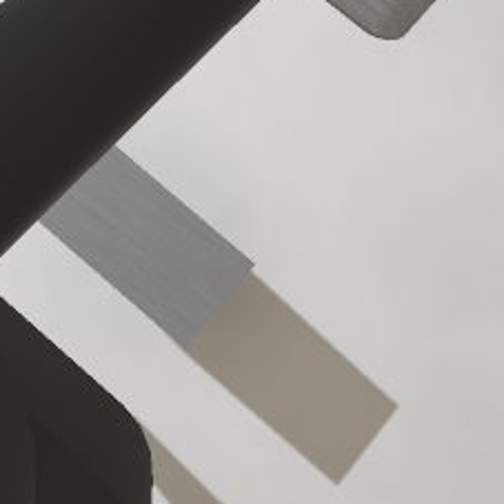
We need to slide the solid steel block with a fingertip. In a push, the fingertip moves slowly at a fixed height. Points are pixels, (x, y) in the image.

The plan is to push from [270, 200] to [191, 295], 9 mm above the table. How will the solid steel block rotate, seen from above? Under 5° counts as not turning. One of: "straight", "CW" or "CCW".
CW
